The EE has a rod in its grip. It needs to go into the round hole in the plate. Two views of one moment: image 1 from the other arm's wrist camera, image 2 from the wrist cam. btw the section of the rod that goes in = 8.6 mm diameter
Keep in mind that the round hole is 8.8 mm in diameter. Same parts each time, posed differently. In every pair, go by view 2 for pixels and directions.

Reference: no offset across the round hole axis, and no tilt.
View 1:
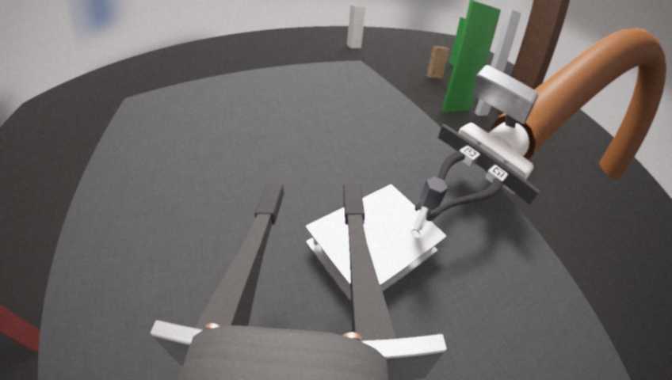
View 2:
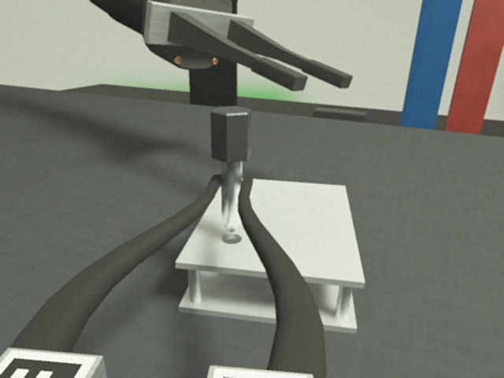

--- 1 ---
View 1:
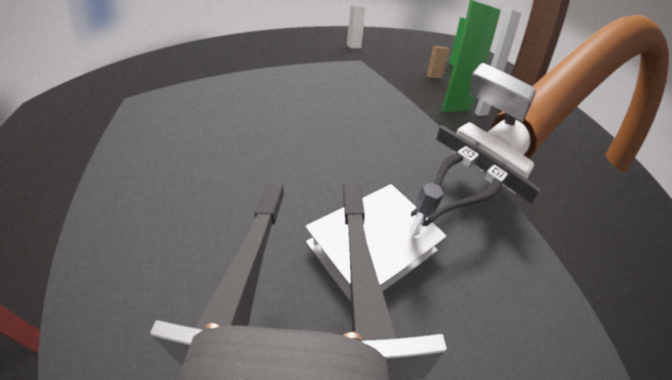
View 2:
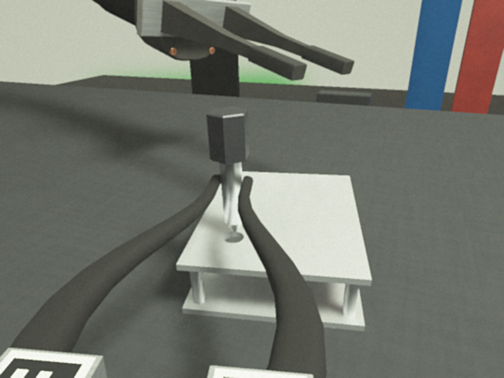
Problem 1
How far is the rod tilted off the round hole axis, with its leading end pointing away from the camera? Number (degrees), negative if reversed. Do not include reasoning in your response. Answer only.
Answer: 0.0

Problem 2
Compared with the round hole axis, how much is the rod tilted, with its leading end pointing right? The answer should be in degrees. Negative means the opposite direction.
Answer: 0.4

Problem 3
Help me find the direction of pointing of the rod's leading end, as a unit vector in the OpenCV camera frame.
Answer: [0.03, 0.90, 0.43]

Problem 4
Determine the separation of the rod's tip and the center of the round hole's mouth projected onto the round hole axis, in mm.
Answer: 1

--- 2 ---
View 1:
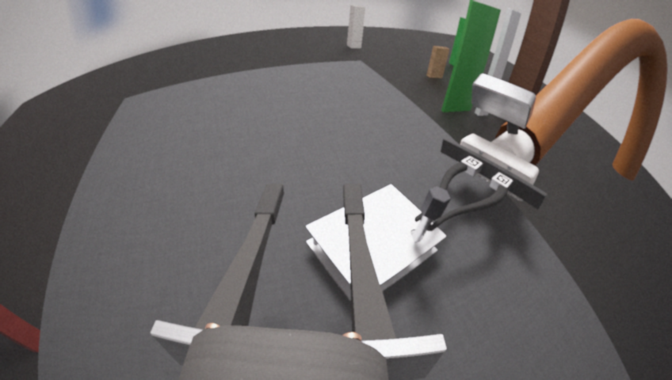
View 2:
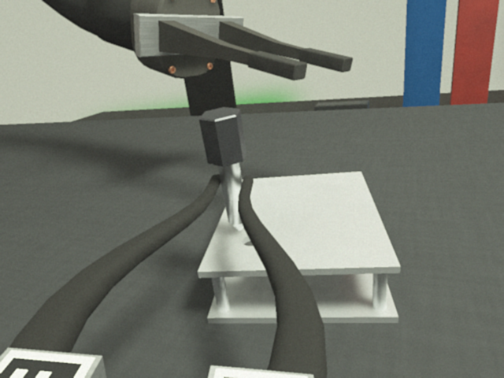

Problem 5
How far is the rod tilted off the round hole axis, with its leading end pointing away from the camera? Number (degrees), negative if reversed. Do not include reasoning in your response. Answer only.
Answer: 5.6

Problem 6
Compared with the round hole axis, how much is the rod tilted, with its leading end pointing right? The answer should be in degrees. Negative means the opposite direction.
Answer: 0.9

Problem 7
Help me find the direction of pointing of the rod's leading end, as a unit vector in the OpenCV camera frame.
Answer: [0.13, 0.87, 0.47]

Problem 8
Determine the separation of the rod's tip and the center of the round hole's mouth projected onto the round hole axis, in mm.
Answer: 1

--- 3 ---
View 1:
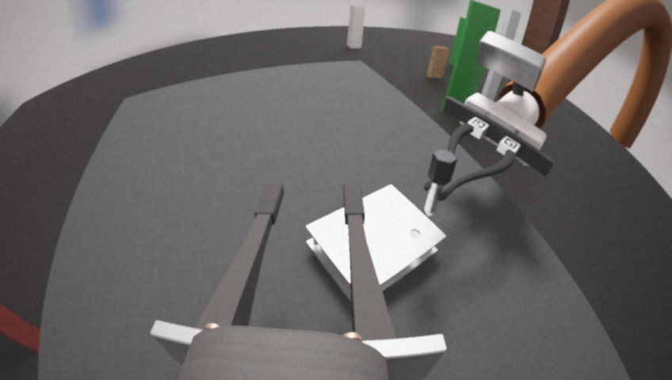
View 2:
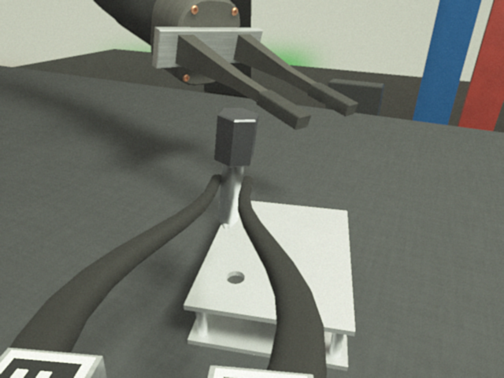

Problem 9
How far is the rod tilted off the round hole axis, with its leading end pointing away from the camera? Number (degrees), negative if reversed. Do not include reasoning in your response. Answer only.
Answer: 1.3

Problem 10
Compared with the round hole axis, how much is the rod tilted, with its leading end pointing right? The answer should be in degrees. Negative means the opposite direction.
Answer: -6.3

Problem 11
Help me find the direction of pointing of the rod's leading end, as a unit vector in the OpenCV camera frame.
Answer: [-0.12, 0.86, 0.49]

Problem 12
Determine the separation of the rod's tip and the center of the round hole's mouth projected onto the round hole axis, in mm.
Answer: 27
